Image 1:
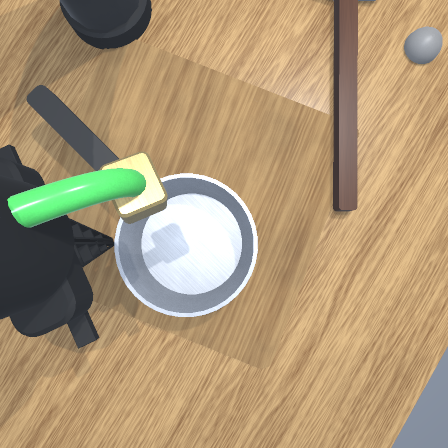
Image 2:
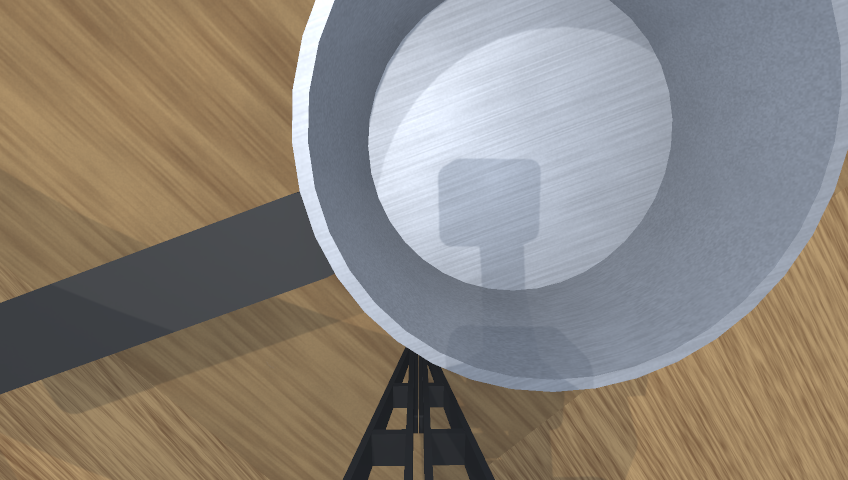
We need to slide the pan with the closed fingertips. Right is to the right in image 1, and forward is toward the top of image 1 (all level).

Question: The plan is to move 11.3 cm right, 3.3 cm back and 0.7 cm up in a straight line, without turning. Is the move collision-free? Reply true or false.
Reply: false
